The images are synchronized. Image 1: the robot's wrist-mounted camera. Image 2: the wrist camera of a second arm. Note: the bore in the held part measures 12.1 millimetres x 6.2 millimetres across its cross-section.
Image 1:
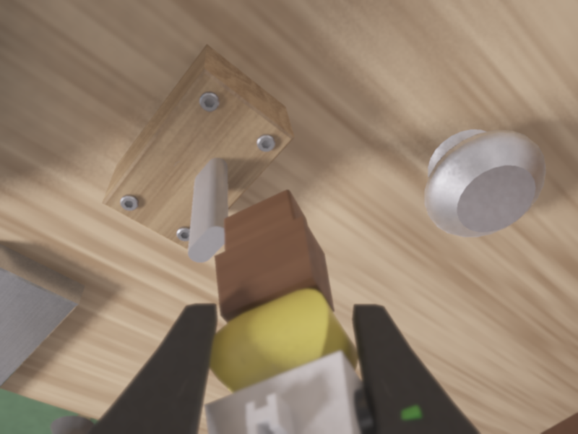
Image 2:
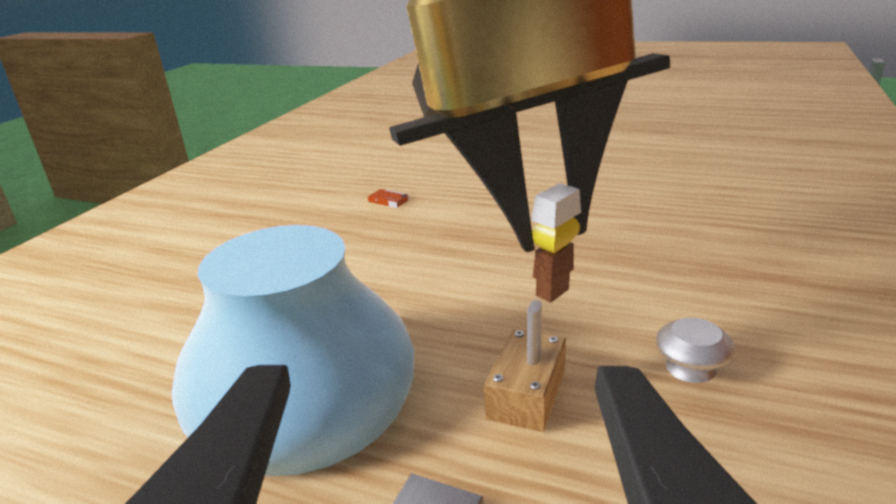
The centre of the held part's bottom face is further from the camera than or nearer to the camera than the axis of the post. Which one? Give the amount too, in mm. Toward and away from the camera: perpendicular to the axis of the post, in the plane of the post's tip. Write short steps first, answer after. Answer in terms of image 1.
Image 1: leading end at [265, 218], post at [208, 245]
Image 2: leading end at [552, 292], post at [534, 306]
Let g be the gap along the axis, d the offset away from image 1's camera, and s the offset to the right in image 1
s ≈ 12.5 mm
In image 1 it looks -5.9 mm out along the axis: 0.62 g + 0.78 d - 0.08 s = -5.9
In image 2 it looks 6.6 mm out along the axis: 0.83 g - 0.5 d + 0.24 s = 6.6
Solving: g = 0.4 mm, d = -6.6 mm
Answer: 6.6 mm nearer
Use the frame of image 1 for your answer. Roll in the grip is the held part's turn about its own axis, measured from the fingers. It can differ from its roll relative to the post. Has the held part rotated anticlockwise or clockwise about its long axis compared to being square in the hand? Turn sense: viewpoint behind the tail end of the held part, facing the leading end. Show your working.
Across its leading end, its midline runs from [233, 233] to [298, 204]
Square in the fingers, that would run from [229, 221] to [301, 216]
So it's rolled about 26° anticlockwise
Answer: Anticlockwise
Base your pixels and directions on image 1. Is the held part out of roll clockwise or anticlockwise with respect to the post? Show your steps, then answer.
Across its leading end, its midline runs from [233, 233] to [298, 204]
Matched to the post, that would run from [243, 241] to [289, 195]
So it's rolled about 23° clockwise
Answer: Clockwise
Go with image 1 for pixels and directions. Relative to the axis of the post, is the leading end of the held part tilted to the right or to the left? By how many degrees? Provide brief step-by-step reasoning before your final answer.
Leading end at [265, 218]
30 mm back along its center line: [280, 331]
If it were straight, that would be at [279, 326]
The difference has a component of 1.6 px to the right
At about 6.16 px/mm, that's 1.6 / 6.16 = 0.3 mm
Its tail end leans asin(0.3 / 30) = 1° that way, so its leading end points to the left
Answer: 1 degree left
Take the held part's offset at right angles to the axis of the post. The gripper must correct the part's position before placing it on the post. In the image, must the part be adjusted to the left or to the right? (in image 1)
To the left
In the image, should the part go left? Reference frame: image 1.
Yes
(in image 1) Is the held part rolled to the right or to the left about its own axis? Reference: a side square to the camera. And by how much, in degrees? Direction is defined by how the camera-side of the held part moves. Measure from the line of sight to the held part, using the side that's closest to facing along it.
21 degrees left
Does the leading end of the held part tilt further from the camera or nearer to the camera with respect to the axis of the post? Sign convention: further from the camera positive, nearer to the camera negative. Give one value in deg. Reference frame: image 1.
-2
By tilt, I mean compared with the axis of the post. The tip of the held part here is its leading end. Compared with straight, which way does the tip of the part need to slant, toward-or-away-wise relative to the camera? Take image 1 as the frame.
Away from the camera
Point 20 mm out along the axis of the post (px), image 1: [205, 312]
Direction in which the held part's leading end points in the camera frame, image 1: [-0.12, -0.61, 0.79]
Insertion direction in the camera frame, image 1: [-0.11, -0.57, 0.81]
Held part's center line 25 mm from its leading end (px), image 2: [554, 248]
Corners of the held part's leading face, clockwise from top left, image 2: [534, 296], [553, 282], [569, 289], [550, 303]
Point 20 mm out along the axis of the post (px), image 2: [534, 269]
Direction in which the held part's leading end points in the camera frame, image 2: [0.04, 0.86, 0.51]
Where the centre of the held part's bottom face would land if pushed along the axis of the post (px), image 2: [552, 293]
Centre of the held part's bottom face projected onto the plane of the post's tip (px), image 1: [265, 217]
